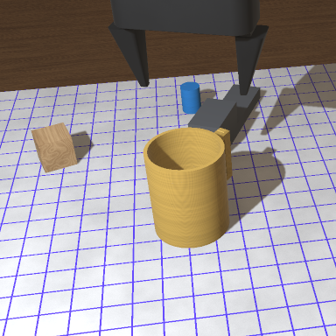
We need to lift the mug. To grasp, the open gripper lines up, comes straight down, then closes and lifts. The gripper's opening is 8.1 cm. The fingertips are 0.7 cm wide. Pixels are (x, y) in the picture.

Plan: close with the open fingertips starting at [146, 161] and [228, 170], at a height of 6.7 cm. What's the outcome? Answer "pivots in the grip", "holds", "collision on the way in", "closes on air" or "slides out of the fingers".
holds
